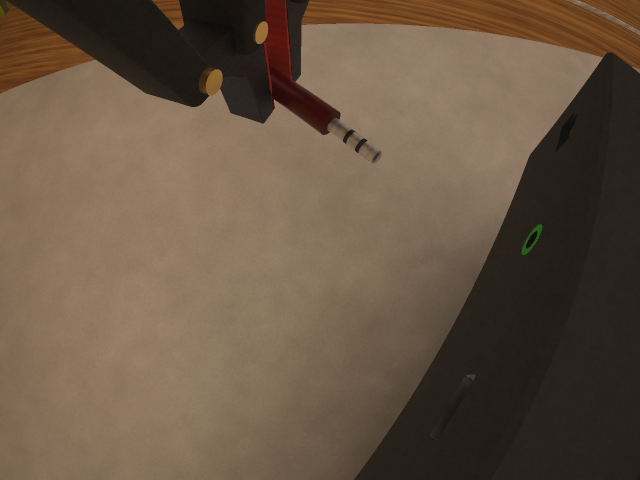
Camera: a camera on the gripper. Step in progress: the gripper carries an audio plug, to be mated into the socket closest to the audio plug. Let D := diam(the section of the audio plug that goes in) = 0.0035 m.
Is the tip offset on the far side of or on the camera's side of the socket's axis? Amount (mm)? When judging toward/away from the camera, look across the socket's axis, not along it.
Far side, 3.5 mm

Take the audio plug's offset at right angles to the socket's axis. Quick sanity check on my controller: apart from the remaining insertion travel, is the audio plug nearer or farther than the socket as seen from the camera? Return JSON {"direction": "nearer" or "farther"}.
{"direction": "farther"}

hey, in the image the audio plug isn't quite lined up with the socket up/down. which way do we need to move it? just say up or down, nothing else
up

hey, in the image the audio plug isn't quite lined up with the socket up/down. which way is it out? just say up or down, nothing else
down

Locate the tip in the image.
(378, 158)

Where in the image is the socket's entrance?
(531, 239)

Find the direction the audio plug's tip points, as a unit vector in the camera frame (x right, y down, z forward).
[0.72, 0.65, -0.25]

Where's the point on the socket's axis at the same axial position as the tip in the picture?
(381, 146)

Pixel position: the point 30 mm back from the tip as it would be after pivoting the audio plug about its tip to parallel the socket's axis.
(269, 101)

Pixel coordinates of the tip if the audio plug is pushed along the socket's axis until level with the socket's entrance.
(521, 248)

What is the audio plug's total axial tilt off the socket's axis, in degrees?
9 deg

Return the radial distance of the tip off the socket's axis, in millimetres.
4.5 mm
